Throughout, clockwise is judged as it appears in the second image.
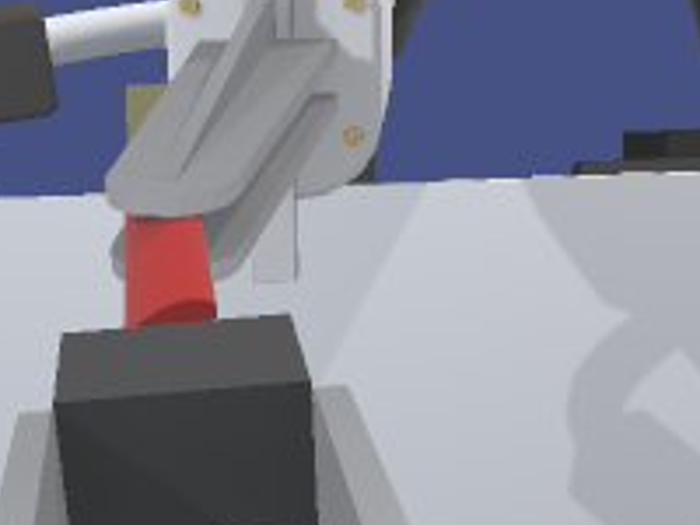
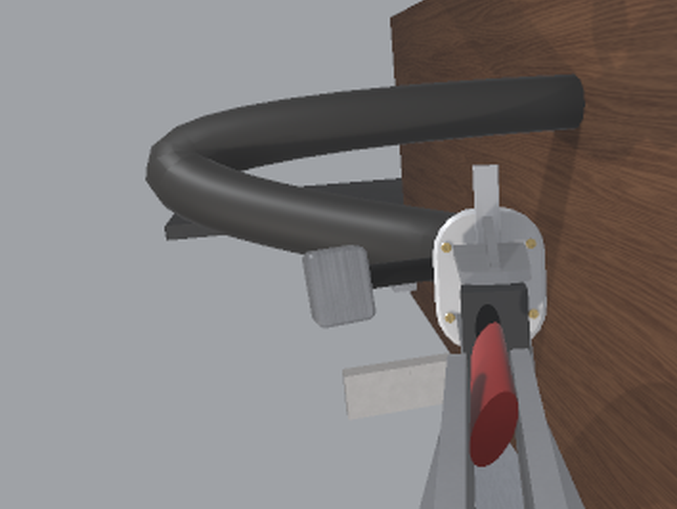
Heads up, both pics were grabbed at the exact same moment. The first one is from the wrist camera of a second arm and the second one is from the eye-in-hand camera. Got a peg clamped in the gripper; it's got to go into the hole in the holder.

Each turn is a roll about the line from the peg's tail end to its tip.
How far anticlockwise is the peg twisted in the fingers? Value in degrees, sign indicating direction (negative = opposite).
-28
